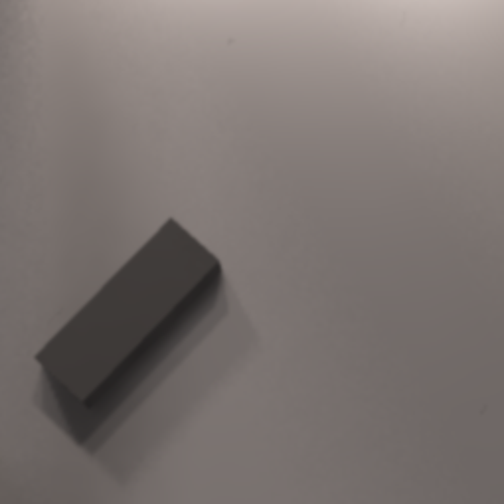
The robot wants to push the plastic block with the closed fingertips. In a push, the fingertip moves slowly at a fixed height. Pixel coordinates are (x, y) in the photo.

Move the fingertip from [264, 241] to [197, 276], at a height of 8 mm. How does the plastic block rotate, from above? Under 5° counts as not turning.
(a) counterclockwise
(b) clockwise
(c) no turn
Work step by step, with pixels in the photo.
In the photo, it goes mostly left.
The center of mass is at [130, 313].
The push's line passes through the center of mass.
Pushing left, through the center of mass, slides it with almost no turn.
Answer: c
